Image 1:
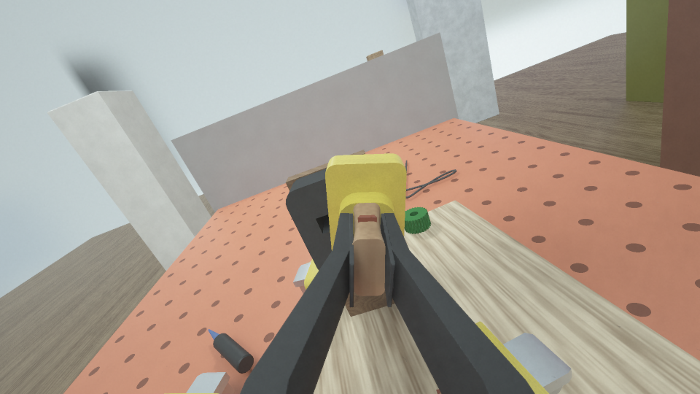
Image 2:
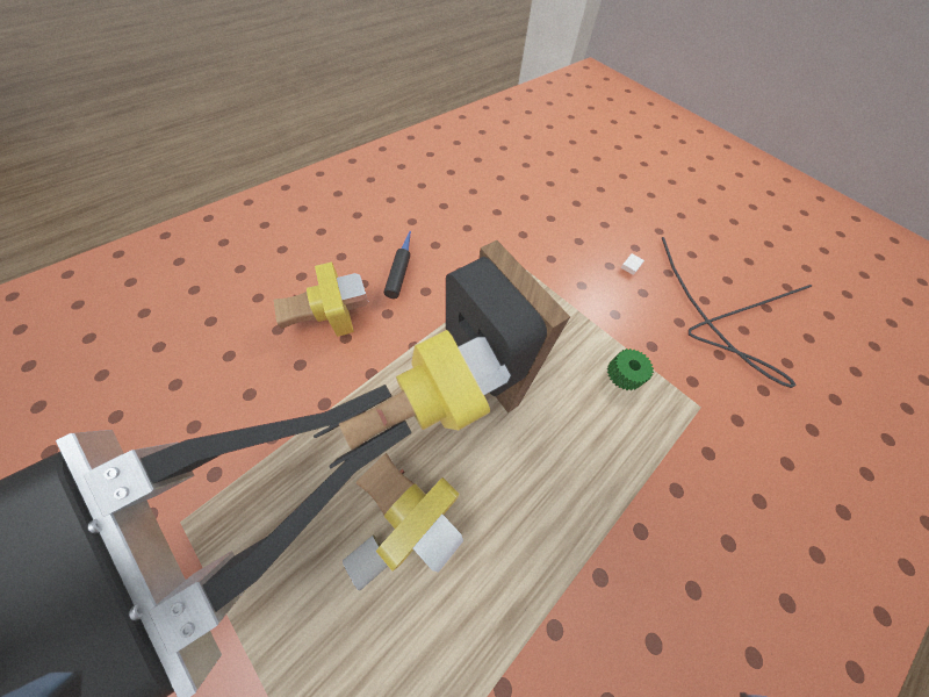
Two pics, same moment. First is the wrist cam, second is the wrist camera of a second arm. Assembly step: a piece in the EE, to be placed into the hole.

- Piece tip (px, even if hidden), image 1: [365, 189]
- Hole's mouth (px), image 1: [337, 220]
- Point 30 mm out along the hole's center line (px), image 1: [336, 243]
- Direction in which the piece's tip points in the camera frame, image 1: [0.03, -0.43, 0.90]
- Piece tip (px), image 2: [493, 358]
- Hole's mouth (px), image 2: [471, 333]
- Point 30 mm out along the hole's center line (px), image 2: [427, 358]
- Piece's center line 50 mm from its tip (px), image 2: [403, 406]
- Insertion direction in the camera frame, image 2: [0.83, -0.47, 0.30]
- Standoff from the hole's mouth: 5.7 mm
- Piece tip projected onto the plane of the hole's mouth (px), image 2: [502, 353]
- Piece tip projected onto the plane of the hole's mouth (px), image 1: [364, 186]

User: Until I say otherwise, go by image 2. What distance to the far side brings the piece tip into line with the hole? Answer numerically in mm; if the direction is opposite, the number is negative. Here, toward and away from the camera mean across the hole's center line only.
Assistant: 25.0

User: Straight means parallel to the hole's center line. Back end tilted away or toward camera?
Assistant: away

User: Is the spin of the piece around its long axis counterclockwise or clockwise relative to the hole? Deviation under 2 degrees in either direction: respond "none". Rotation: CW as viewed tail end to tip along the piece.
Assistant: Clockwise

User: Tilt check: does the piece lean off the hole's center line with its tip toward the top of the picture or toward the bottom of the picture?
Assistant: Down

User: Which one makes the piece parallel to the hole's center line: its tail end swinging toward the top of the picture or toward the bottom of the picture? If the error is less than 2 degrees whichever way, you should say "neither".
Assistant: Down

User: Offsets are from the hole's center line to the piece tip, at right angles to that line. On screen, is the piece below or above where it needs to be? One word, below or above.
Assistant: below

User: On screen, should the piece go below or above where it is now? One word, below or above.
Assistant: above

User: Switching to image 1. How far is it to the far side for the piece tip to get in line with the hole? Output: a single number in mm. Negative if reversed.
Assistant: 23.6

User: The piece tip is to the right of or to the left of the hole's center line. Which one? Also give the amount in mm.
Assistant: Right, 19.6 mm
